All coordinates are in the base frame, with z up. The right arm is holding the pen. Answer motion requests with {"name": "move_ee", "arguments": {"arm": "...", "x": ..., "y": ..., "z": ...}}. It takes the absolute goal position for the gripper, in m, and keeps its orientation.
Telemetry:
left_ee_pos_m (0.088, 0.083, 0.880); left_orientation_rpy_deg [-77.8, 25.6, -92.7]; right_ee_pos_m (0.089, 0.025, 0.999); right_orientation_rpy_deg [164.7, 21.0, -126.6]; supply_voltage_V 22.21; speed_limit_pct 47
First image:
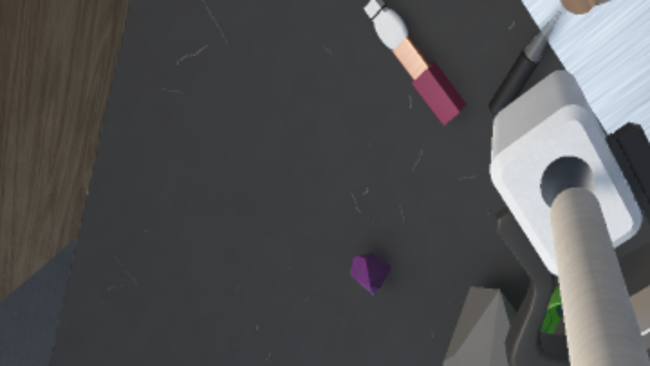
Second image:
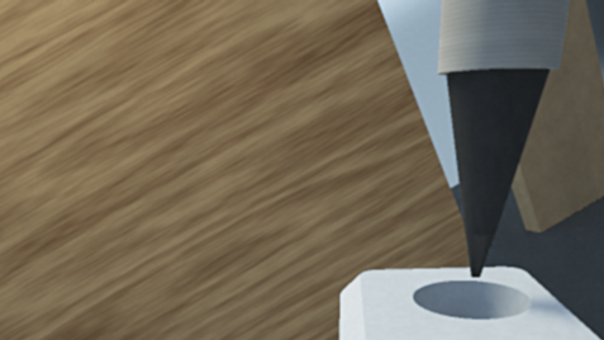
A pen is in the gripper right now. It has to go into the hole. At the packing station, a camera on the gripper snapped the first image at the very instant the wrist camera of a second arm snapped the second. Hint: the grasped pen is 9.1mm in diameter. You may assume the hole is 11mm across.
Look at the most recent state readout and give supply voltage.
22.21 V
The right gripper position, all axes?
(0.089, 0.025, 0.999)
